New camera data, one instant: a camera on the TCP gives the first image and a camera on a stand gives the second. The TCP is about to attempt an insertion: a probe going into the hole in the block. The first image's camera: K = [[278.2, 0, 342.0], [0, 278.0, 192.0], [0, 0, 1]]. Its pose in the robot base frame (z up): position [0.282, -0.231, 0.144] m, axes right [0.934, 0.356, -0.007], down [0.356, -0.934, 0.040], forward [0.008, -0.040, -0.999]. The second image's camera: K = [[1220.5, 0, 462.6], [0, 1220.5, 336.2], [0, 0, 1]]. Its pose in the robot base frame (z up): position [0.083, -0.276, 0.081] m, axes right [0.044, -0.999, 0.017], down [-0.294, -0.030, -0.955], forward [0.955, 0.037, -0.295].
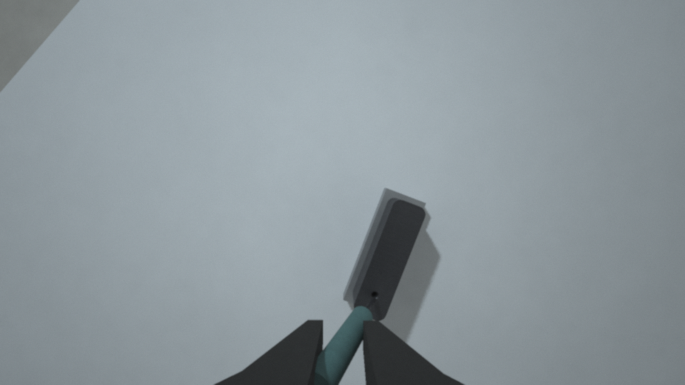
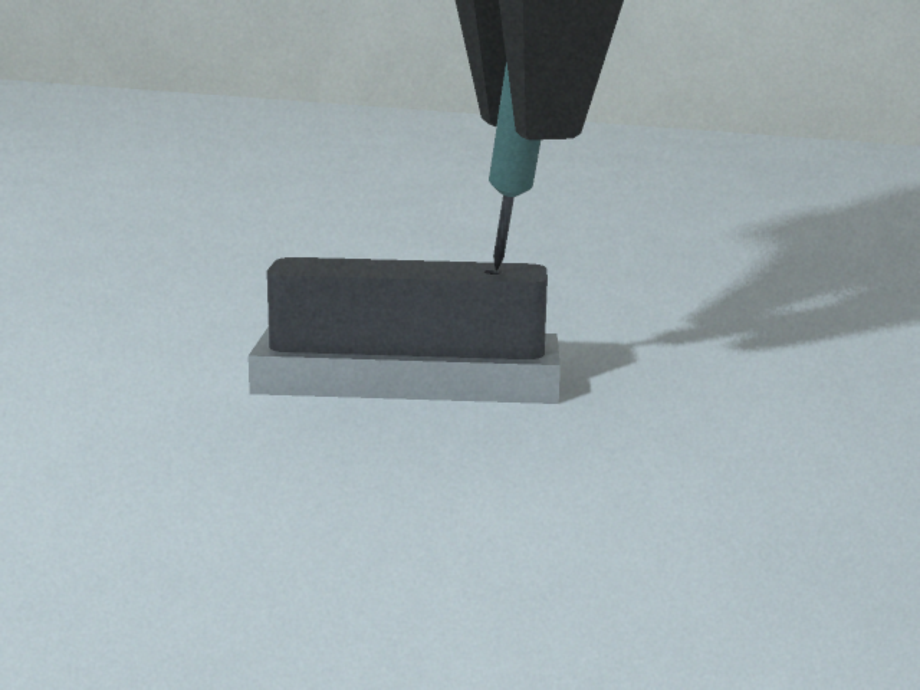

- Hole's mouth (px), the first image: (374, 295)
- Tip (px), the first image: (375, 296)
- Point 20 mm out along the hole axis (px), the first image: (380, 317)
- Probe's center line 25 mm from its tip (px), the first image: (357, 323)
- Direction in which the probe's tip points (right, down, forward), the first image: [0.35, -0.03, 0.93]
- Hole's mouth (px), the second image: (493, 272)
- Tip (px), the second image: (496, 270)
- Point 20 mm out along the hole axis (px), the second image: (495, 169)
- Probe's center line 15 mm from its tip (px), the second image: (507, 204)
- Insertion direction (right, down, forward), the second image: [-0.02, 0.96, 0.29]
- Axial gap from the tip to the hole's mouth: 0 mm
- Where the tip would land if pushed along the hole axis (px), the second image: (496, 271)
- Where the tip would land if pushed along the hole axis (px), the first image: (375, 296)

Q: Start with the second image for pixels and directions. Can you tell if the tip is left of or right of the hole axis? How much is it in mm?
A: 1 mm right

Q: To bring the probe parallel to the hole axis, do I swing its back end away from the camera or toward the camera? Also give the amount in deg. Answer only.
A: 19° away

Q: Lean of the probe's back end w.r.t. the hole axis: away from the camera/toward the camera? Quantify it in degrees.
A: 19° toward

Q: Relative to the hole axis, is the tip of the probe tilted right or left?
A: Left

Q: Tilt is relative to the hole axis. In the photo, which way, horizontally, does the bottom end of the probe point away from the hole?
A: Left

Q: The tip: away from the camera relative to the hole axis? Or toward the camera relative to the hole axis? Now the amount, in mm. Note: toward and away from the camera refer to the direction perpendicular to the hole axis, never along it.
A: 0 mm

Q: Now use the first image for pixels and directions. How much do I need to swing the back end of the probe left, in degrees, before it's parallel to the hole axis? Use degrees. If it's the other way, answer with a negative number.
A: -20

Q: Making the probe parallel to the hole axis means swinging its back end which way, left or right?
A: Right
